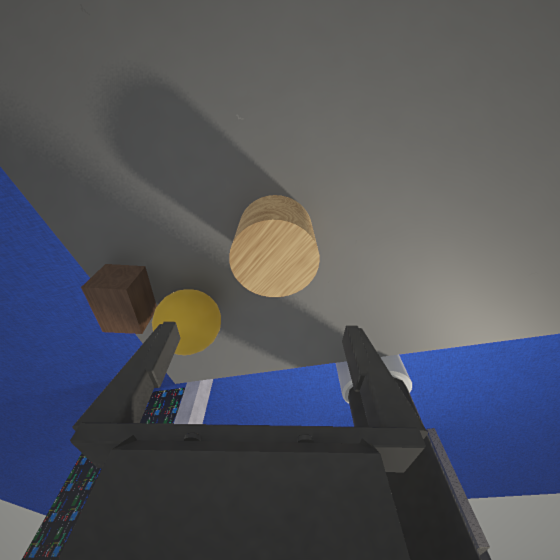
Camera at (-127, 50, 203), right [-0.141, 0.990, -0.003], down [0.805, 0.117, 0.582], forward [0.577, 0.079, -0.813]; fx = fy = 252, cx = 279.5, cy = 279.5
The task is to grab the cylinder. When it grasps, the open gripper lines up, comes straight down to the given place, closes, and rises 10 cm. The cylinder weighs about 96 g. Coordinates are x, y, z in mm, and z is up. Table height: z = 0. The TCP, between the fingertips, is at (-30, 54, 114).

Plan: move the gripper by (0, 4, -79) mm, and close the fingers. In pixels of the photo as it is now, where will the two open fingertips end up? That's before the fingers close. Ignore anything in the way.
(217, 253) and (327, 255)

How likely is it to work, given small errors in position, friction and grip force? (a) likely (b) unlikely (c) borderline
a

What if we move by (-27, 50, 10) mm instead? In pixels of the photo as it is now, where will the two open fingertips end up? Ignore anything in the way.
(284, 315) and (478, 319)

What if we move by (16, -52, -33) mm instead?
(115, 299) and (247, 302)

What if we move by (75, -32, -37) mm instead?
(161, 356) and (268, 358)

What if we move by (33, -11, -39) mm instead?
(185, 319) and (304, 321)

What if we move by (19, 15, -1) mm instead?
(210, 354) and (359, 356)

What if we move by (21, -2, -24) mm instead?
(190, 324) and (322, 326)

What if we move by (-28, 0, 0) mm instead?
(172, 285) and (361, 290)

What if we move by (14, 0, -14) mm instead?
(188, 328) and (332, 331)
